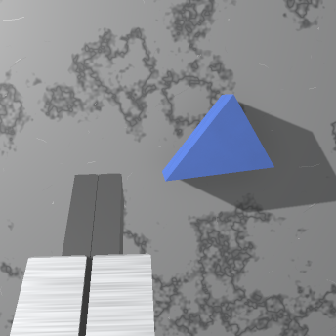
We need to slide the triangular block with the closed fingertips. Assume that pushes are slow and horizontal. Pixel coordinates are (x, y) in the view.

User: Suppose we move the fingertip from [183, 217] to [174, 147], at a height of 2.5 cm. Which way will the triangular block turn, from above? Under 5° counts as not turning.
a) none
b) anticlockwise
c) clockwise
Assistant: c
